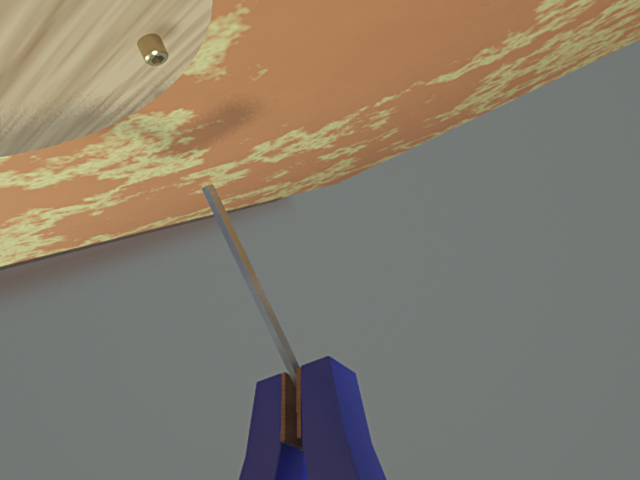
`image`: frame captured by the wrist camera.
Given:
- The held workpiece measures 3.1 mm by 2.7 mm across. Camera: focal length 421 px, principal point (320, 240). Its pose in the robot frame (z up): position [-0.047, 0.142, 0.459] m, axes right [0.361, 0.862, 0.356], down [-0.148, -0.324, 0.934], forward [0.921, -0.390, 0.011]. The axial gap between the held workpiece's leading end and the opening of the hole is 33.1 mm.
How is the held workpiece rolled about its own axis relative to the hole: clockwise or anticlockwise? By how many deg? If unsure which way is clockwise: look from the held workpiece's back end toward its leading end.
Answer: Can't tell exactly from this view: somewhere between 32.0° clockwise and 1.0° clockwise. A closer look or another angle would help.

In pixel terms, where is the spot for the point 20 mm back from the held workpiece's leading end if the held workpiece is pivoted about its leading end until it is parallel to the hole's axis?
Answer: (245, 266)

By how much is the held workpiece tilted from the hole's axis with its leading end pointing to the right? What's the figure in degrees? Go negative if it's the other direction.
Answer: 0.0

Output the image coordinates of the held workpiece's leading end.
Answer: (207, 186)

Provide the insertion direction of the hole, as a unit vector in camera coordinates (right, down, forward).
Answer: [-0.43, -0.90, 0.03]

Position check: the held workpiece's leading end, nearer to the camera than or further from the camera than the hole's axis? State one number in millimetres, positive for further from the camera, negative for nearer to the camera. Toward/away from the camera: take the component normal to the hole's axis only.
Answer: -2.6

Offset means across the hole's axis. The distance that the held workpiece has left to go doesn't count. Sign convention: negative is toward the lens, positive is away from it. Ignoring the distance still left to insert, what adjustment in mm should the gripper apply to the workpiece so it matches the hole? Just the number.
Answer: 2.6

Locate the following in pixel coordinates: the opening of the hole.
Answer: (157, 59)

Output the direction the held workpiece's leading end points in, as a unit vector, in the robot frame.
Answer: [0.01, -0.10, -1.00]

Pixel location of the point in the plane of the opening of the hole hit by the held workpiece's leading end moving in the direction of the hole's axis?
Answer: (146, 56)

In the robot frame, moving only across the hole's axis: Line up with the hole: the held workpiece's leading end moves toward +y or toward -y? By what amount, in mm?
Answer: +y, 0.4 mm

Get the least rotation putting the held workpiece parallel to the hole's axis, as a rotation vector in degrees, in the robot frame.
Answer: [0, 0, 0]
